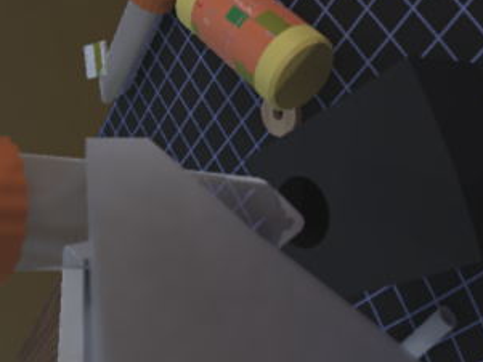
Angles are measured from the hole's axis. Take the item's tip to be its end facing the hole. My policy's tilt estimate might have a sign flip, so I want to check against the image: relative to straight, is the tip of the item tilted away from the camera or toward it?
The tip is tilted away from the camera.
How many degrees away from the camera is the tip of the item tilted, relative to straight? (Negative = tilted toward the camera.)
7°
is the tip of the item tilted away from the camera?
yes
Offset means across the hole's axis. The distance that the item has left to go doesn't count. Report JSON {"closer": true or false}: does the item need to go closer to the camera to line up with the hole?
{"closer": false}
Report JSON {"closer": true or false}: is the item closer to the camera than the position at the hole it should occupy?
{"closer": true}
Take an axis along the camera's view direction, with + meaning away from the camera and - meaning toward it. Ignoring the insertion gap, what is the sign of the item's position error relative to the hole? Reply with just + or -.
-
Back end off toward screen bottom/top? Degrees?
Toward screen top, 11°
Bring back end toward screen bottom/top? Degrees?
Toward screen bottom, 11°
